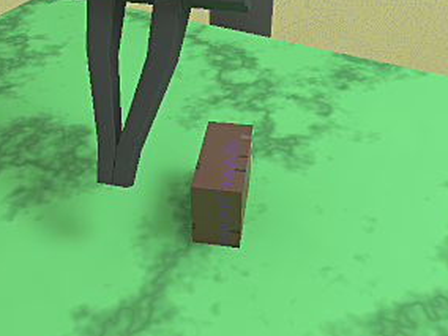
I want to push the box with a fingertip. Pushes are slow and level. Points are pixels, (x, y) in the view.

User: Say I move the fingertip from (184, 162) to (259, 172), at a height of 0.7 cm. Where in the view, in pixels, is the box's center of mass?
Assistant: (223, 182)

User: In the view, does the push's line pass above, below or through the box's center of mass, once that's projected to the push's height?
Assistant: Above it

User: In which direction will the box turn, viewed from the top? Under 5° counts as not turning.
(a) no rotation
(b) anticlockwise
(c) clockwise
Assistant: c
